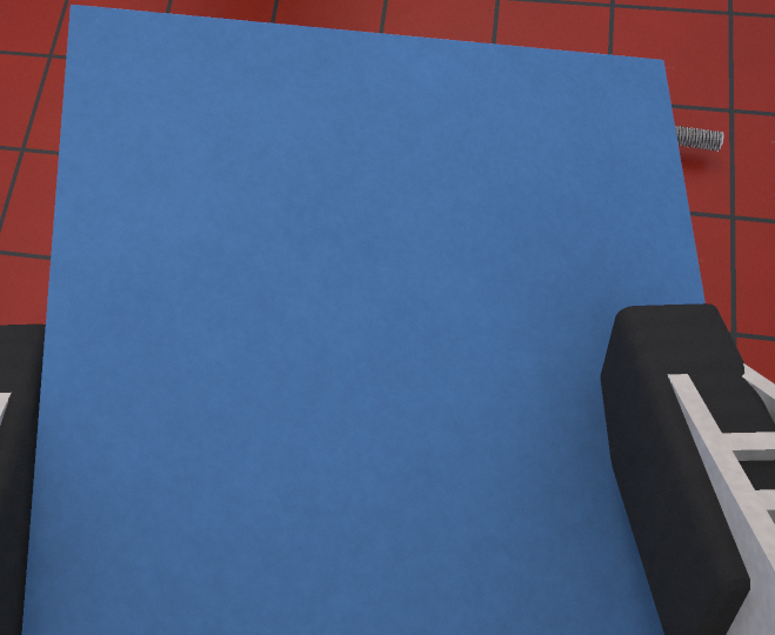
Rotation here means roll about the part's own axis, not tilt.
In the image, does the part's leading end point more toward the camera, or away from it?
Away

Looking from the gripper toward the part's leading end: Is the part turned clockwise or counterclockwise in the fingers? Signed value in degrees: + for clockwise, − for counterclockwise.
12.5
